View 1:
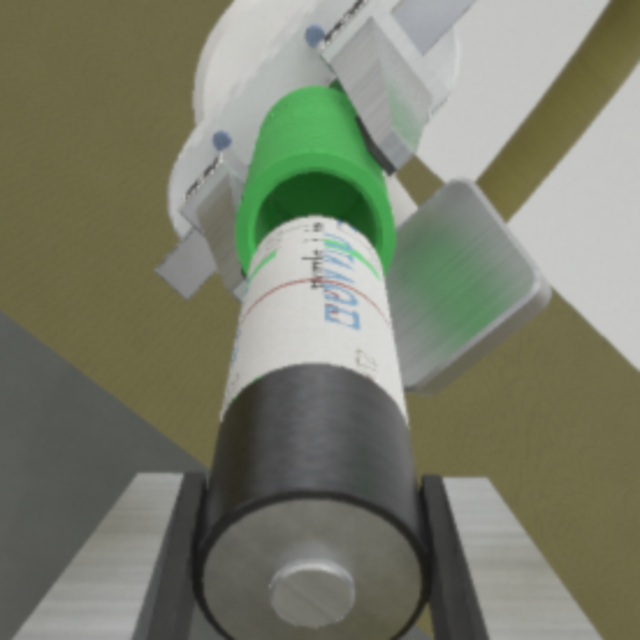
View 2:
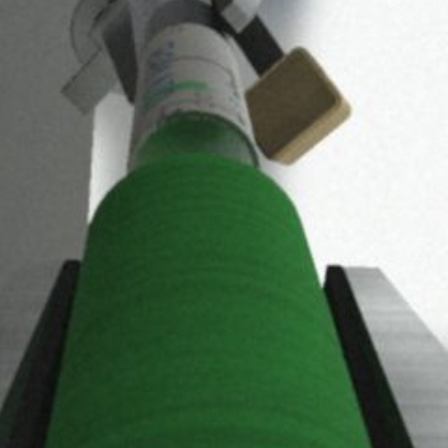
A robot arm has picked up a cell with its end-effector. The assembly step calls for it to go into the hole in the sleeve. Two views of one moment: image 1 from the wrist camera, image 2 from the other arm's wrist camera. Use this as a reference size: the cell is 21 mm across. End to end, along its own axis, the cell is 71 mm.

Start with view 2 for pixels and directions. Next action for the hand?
It's lined up and straight, so push it straight in.
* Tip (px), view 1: [315, 286]
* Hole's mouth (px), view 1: [315, 239]
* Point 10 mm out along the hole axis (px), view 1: [315, 258]
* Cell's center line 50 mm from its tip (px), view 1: [313, 462]
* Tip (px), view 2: [193, 176]
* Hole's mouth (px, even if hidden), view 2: [196, 255]
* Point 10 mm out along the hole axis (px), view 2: [194, 217]
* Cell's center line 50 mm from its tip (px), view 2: [188, 71]
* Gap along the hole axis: 22.6 mm
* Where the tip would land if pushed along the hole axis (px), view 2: [198, 255]
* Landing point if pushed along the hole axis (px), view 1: [316, 238]
